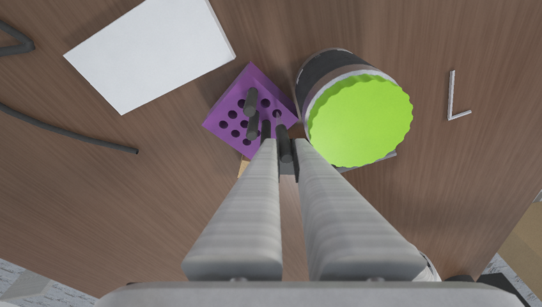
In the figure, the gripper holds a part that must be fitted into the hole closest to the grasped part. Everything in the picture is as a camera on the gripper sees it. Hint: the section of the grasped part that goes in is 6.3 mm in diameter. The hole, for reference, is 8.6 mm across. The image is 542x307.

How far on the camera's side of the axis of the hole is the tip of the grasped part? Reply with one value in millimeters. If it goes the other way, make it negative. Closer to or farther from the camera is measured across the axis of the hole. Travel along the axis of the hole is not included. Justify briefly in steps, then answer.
Tip at x=277, y=112, hole at x=276, y=113
Gap along the axis ≈ 3.7 mm
Pushed straight in, it lands at x=277, y=110
Its miss has a component of 3.3 px towards the camera
Scale that way ≈ 1.04 px/mm
Offset = 3.3 / 1.04 = 3.2 mm
=> 3.2

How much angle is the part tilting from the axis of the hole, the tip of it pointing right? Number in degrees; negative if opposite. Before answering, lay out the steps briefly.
Tip at x=277, y=112
50 mm back along its center line: x=283, y=144
If it were straight, that would be at x=279, y=145
The difference has a component of 4.8 px right
At about 1.51 px/mm, that's 4.8 / 1.51 = 3.2 mm
Its back end leans asin(3.2 / 50) = 4° that way, so its tip points left
=> -4
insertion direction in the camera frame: [0.00, -0.60, 0.80]
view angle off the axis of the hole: 26°
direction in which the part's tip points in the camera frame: [-0.06, -0.59, 0.81]
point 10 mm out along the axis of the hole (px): x=277, y=118
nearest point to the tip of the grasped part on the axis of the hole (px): x=277, y=115
